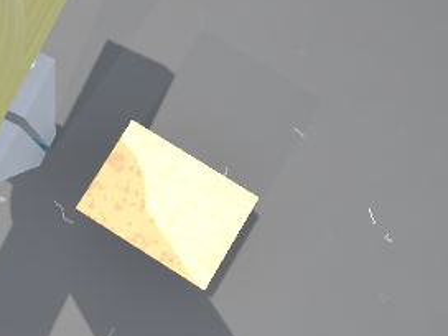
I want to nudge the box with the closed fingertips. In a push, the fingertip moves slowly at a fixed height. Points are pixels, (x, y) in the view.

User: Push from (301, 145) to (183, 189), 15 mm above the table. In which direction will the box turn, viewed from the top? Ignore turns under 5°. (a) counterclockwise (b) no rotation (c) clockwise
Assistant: b
